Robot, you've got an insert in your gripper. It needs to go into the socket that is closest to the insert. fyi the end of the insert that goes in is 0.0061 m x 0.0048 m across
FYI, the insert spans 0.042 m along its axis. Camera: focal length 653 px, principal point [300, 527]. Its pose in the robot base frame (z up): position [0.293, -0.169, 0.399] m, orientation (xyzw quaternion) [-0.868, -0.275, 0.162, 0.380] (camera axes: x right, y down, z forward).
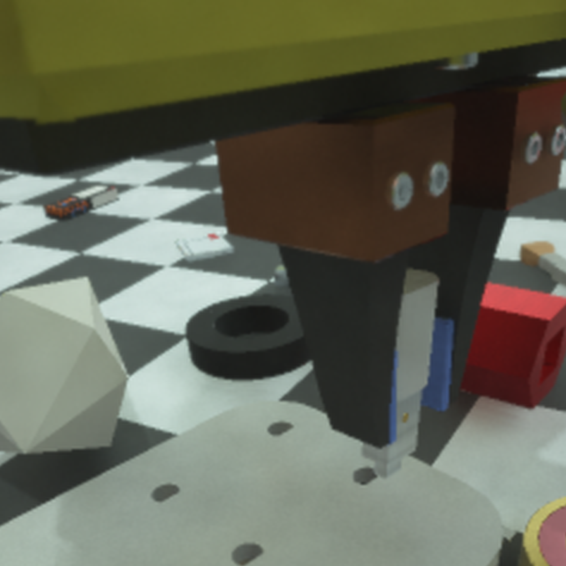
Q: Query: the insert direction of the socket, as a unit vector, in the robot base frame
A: [0.00, 0.00, -1.00]

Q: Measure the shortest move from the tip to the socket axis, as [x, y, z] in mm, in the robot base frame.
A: [-6.8, 1.9, 0.0]

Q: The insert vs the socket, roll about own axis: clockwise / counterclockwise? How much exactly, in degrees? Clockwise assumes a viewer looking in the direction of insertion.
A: Unclear from this view: somewhere between 9 degrees clockwise and 26 degrees counterclockwise. I'd look again from closer, or from another side.

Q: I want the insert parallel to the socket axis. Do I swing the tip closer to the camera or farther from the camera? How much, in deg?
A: 3 degrees farther

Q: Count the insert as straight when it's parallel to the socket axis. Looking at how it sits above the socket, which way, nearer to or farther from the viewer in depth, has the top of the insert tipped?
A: Away from the viewer

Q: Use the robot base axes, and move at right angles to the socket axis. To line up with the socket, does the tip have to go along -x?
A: Yes

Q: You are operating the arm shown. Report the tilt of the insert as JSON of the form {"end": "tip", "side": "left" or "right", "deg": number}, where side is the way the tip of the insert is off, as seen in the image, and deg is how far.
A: {"end": "tip", "side": "left", "deg": 3}

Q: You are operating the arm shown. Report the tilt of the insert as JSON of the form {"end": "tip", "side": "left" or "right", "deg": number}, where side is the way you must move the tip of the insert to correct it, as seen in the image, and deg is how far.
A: {"end": "tip", "side": "right", "deg": 3}

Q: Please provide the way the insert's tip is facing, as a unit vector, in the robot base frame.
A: [-0.01, -0.06, -1.00]

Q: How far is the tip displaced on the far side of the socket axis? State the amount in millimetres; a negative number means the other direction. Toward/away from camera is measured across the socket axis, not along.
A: -5.3

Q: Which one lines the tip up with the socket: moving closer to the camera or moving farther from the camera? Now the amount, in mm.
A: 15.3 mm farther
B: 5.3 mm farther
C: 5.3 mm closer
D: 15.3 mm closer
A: B
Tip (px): [387, 471]
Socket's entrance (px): [366, 476]
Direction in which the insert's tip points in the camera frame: [0.02, 0.78, 0.63]
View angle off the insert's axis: 56 degrees
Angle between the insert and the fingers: 3 degrees
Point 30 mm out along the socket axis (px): [365, 358]
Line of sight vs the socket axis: 53 degrees
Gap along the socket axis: 5.2 mm
